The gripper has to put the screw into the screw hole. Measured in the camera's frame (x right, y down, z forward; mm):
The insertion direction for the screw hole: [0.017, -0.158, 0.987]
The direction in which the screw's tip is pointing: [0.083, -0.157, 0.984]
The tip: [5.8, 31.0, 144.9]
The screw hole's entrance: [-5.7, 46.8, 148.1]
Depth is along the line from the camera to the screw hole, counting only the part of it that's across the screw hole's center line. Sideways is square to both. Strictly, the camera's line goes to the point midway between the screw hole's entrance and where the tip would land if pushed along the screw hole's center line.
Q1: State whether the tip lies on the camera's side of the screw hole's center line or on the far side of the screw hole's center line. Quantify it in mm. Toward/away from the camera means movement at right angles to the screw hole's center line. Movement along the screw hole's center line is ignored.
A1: camera's side, 17 mm

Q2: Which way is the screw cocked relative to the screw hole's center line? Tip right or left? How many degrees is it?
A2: right, 4 deg

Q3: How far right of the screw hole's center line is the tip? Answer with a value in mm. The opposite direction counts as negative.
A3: 11
